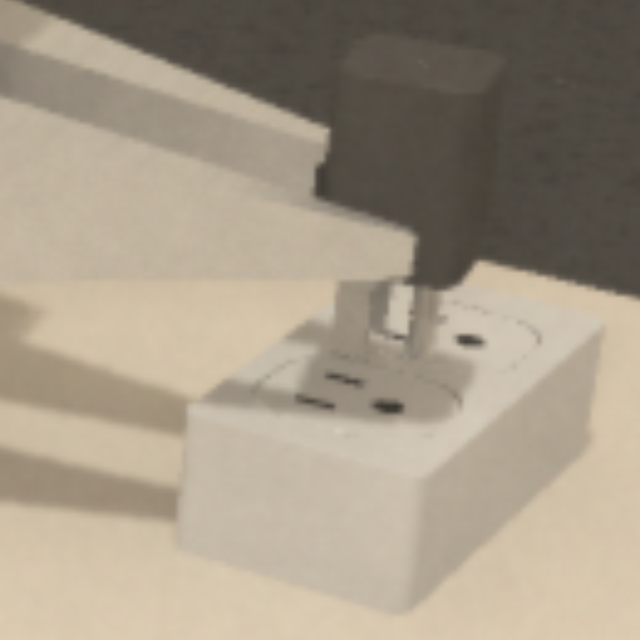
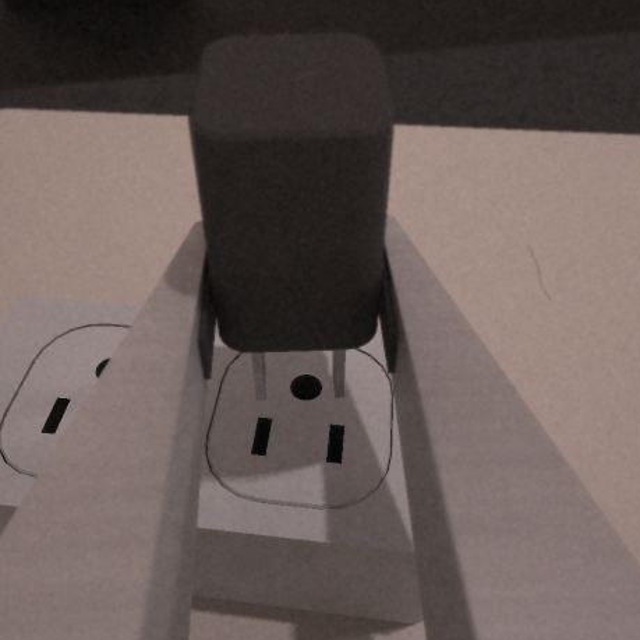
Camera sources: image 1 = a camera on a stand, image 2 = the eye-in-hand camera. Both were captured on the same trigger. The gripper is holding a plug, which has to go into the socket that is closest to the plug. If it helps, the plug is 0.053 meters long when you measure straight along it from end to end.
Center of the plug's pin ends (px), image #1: [385, 348]
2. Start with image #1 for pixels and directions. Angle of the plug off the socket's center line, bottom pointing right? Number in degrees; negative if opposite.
0
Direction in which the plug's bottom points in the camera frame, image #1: [-0.04, 0.91, 0.42]
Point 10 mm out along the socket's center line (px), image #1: [363, 346]
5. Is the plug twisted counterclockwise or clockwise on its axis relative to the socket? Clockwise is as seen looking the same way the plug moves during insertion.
Counterclockwise
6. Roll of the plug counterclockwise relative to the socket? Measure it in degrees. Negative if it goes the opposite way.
+9
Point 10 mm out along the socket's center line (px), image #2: [301, 378]
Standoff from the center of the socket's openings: 10 mm
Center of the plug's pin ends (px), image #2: [298, 360]
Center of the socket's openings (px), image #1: [357, 398]
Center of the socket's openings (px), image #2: [302, 414]
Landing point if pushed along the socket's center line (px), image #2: [299, 396]
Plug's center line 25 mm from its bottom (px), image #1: [403, 215]
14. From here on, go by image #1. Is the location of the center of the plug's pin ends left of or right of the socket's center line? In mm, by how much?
4 mm right
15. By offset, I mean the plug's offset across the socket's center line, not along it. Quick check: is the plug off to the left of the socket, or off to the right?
It's off to the right.
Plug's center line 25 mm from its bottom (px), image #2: [295, 250]
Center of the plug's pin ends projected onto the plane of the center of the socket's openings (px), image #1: [379, 402]
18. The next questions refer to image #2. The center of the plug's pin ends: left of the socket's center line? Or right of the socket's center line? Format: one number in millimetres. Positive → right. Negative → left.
0
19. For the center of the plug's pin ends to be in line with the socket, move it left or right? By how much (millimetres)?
0 mm
